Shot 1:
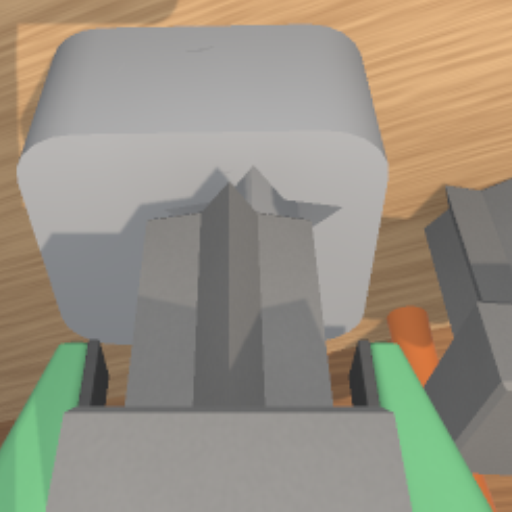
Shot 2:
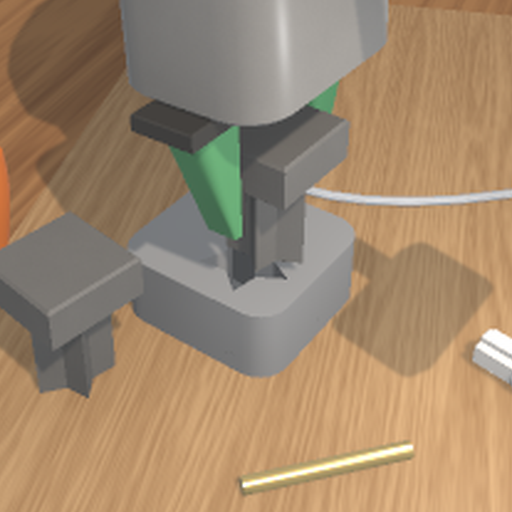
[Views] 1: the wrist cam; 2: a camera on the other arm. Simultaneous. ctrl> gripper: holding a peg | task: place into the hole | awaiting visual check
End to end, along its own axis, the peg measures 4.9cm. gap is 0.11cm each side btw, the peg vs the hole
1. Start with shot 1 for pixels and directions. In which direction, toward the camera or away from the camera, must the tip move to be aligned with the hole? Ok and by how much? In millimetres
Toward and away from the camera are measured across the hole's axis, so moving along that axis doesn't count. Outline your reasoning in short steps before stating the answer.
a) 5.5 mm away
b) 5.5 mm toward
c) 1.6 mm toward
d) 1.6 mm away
Shot 1: tip at (229, 233), hole at (253, 226)
Shot 2: tip at (268, 248), hole at (247, 260)
Let g be the gap along the axis, d the offset away from shot 1's camera, and s the offset to the right in shot 1
s ≈ -4.2 mm
In shot 1 it looks 1.0 mm out along the axis: 0.81 g + 0.58 d + 0.01 s = 1.0
In shot 2 it looks 6.9 mm across the axis (right is positive): -0.82 d - 0.57 s = 6.9
Solving: g = 5.2 mm, d = -5.5 mm
=> a
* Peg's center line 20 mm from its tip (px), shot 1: (229, 356)
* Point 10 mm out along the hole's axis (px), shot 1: (255, 278)
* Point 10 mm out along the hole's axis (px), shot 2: (247, 237)
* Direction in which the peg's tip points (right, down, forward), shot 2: [0.01, 0.84, 0.54]
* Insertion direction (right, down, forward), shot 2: [0.01, 0.84, 0.54]
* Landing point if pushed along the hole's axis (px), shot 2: (268, 260)
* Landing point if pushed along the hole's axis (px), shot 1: (229, 206)
